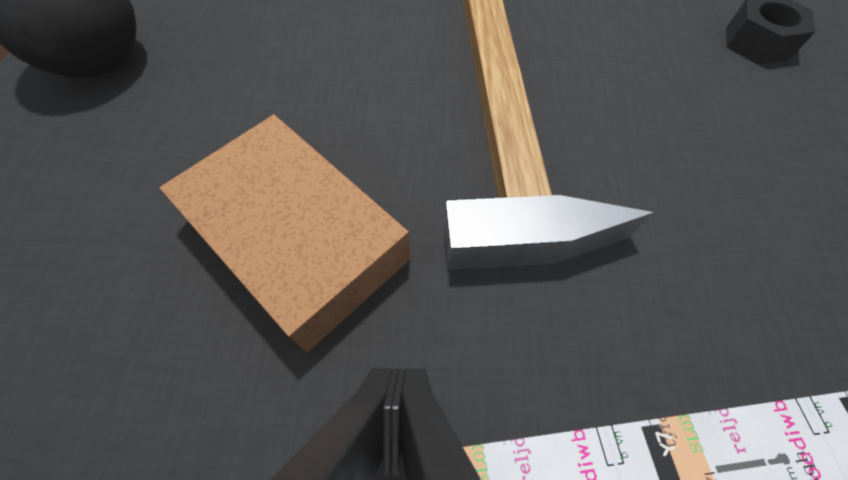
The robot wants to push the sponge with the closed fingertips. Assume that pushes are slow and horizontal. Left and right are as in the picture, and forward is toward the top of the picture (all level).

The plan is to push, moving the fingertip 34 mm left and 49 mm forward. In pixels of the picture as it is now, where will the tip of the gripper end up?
[324, 277]

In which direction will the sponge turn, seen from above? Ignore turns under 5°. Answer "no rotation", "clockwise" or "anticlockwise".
no rotation

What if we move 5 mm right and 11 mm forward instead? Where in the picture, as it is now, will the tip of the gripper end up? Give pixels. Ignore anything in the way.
[412, 364]

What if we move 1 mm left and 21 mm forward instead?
[398, 341]

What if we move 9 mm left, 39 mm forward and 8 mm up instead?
[377, 291]

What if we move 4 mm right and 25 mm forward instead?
[410, 330]

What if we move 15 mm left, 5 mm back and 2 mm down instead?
[358, 410]
